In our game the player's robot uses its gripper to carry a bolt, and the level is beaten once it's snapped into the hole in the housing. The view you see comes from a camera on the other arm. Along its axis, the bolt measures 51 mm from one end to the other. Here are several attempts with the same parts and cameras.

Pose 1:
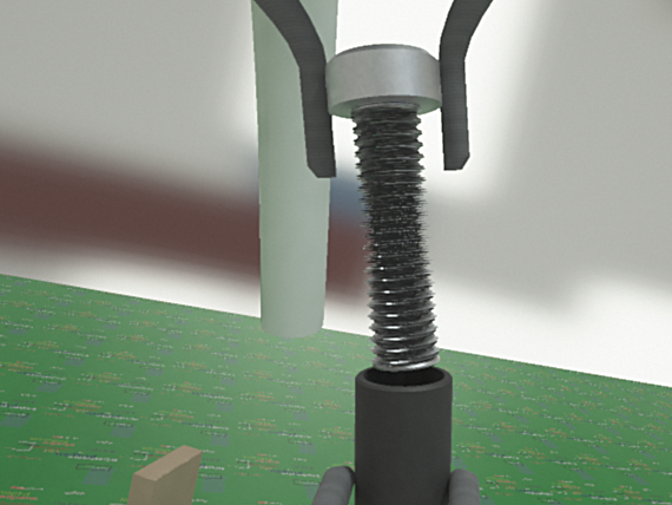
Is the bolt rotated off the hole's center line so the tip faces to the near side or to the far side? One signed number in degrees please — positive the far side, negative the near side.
-0.6

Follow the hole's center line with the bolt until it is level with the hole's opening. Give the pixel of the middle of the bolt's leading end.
[406, 367]

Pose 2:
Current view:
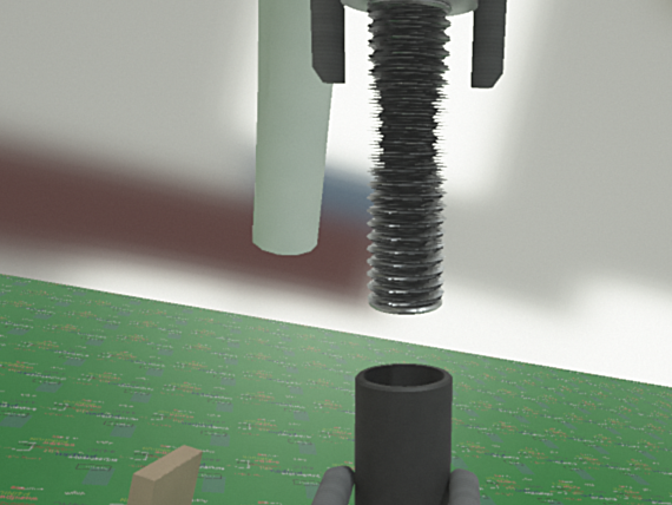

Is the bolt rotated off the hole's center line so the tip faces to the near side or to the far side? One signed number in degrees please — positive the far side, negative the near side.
9.2

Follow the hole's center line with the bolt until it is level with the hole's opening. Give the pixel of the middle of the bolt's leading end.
[404, 380]

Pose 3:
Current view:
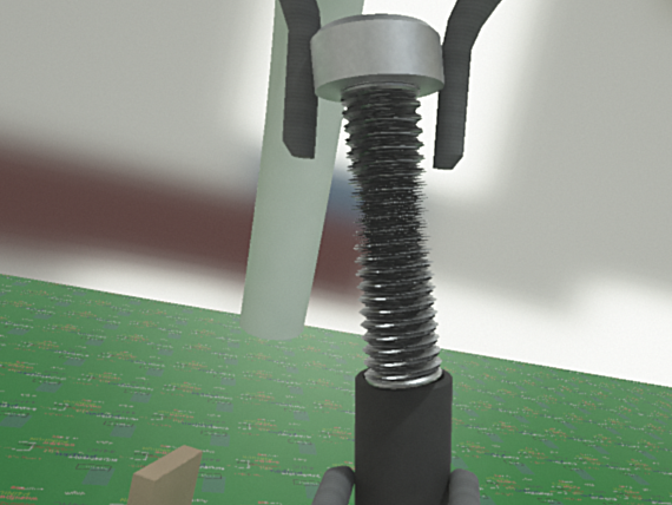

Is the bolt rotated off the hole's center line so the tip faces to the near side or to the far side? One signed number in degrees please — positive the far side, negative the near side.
0.7

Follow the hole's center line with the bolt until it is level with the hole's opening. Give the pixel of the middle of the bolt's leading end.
[404, 384]

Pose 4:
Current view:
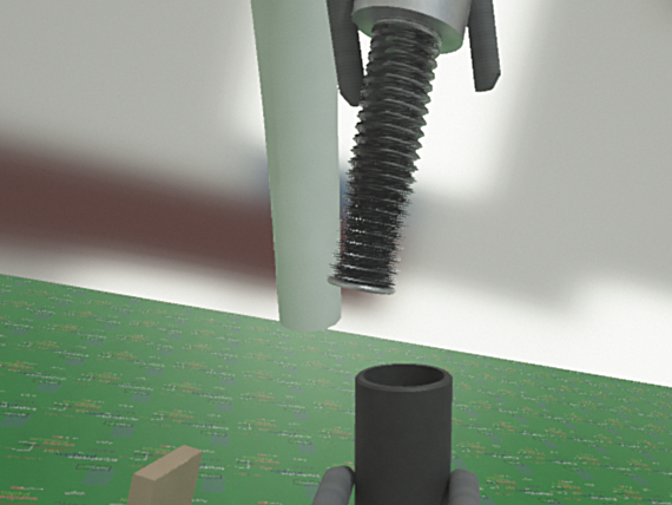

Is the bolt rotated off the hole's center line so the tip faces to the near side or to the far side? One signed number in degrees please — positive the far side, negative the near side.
-1.4

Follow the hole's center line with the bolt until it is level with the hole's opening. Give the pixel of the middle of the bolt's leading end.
[360, 367]

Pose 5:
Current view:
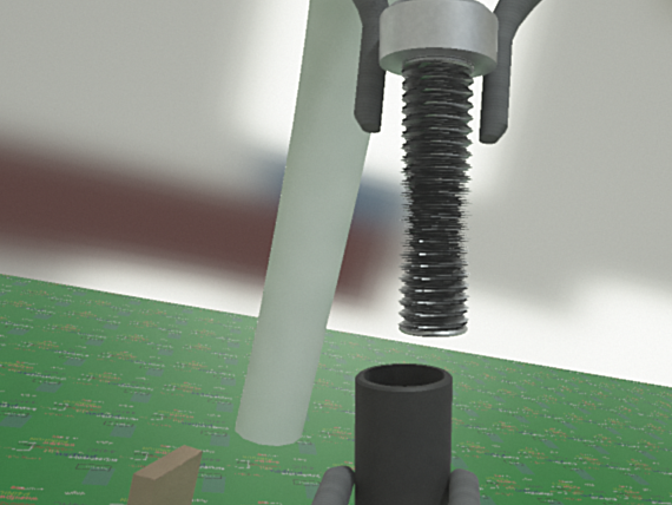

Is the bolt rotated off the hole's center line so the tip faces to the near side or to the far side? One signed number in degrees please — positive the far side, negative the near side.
0.0

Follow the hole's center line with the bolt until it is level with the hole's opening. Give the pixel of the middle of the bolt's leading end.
[432, 371]

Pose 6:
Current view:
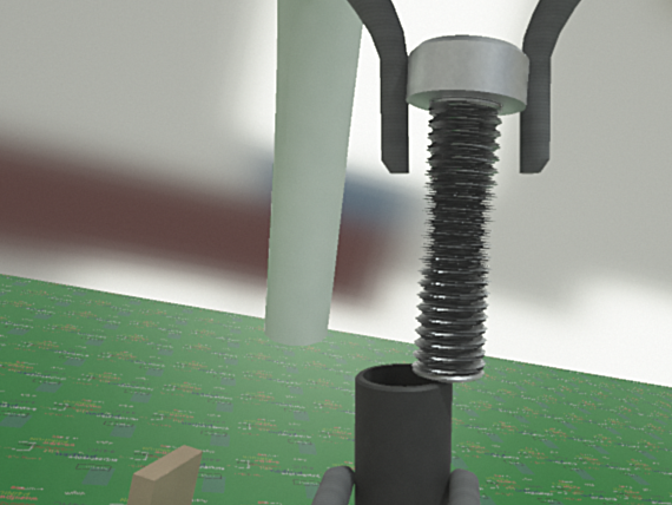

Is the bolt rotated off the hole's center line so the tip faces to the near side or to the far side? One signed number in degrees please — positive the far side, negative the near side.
-0.1

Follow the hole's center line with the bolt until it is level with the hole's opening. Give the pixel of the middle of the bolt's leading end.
[448, 375]

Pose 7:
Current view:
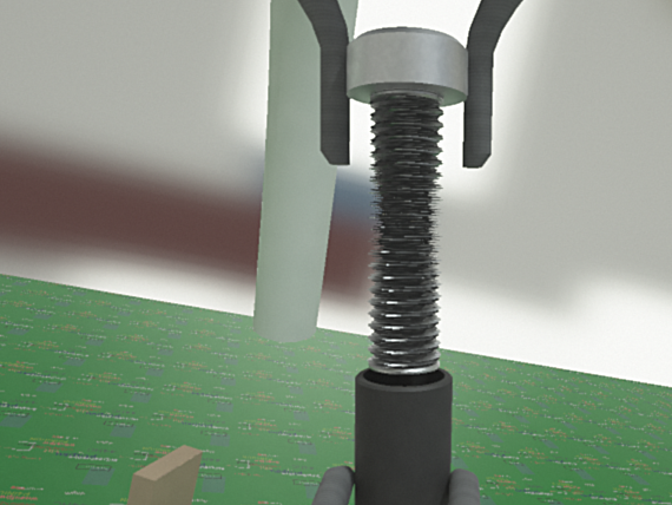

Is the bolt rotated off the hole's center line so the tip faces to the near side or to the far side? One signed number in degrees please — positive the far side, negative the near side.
0.0

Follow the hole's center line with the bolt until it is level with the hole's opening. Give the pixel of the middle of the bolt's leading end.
[404, 374]

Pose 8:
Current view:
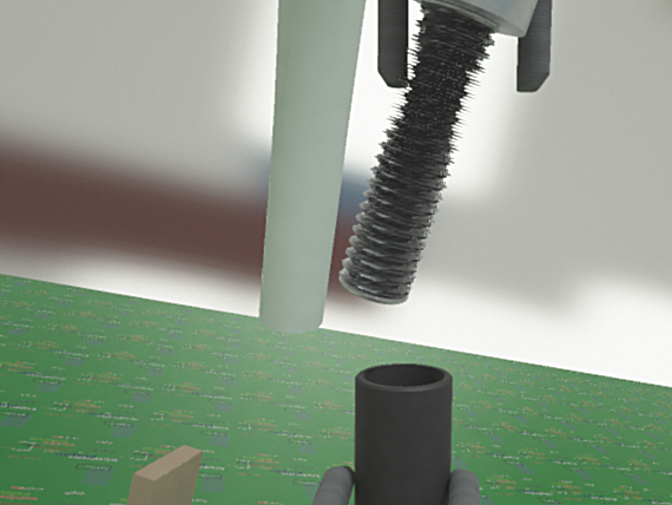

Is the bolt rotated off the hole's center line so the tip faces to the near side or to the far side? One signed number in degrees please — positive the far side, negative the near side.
13.9

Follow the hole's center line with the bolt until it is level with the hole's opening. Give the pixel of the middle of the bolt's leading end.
[372, 374]
